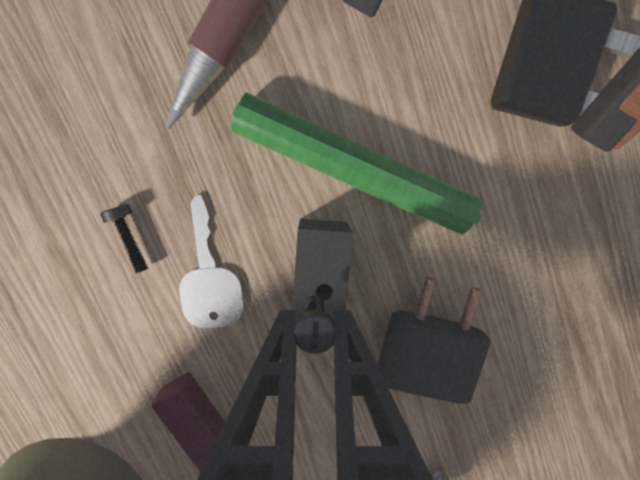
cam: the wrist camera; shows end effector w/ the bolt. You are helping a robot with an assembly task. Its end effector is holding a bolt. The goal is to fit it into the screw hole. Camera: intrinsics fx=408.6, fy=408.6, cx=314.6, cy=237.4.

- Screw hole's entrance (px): (324, 292)
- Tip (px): (315, 303)
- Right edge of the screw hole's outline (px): (332, 291)
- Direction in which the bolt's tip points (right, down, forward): [0.00, -0.16, 0.99]
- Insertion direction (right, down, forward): [0.00, -0.19, 0.98]
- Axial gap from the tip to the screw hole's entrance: 0.0109 m
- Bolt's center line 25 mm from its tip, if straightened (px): (315, 334)
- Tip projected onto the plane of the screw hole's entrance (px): (315, 292)

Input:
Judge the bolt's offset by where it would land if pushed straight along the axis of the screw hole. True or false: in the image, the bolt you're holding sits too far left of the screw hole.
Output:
True

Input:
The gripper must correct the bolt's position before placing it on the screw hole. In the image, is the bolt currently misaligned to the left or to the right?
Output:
To the left

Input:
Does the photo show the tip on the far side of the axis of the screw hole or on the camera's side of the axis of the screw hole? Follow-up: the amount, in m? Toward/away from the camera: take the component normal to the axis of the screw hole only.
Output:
Far side, 0.0001 m
